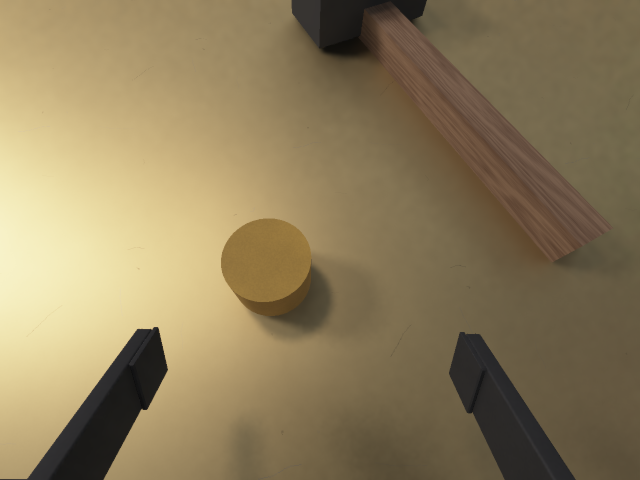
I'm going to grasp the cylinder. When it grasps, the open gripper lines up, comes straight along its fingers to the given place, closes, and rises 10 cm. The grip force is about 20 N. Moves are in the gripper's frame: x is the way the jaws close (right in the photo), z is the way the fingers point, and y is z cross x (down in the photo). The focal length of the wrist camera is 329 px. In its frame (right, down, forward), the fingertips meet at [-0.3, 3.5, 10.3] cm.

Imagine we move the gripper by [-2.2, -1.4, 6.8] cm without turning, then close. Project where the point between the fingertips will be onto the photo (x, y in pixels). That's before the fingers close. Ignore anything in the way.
[266, 224]

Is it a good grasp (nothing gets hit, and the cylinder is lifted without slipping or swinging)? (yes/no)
yes

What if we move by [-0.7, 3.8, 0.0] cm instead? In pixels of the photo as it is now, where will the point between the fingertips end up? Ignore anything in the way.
[287, 430]

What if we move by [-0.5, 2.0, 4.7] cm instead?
[299, 309]

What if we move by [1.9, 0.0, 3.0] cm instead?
[358, 296]

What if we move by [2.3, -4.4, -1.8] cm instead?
[422, 254]
